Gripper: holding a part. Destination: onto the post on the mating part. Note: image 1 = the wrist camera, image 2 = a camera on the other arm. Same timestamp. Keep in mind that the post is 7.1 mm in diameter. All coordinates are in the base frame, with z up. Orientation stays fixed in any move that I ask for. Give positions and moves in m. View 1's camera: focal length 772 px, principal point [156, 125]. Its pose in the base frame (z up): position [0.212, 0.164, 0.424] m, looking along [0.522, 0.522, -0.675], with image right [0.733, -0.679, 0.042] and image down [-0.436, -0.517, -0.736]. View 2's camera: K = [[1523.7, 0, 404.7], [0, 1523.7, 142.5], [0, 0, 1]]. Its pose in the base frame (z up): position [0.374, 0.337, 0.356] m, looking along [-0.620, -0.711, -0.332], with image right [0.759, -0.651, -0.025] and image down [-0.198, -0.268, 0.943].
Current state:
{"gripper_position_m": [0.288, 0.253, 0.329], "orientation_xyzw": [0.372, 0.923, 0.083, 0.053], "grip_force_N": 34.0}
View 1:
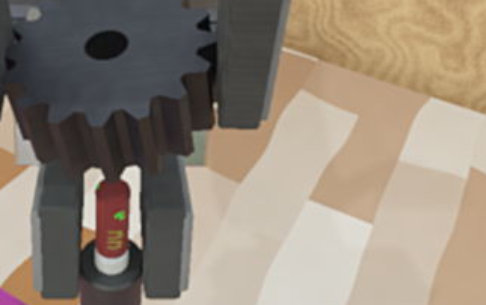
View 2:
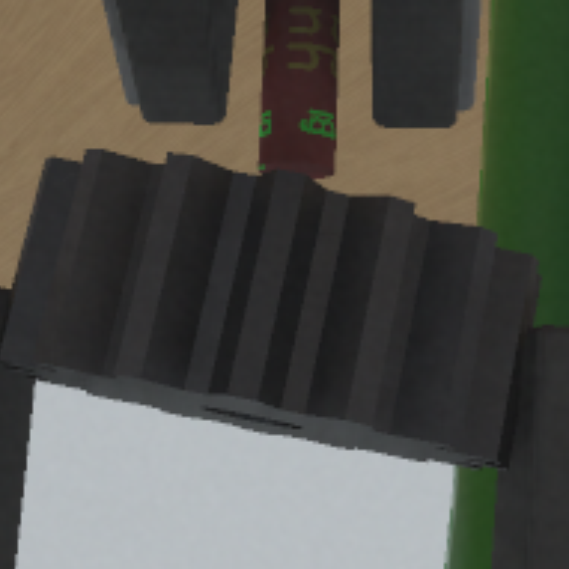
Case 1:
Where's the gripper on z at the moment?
0.329 m

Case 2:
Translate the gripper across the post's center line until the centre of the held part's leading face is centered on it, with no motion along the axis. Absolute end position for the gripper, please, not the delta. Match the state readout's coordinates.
[0.277, 0.242, 0.328]
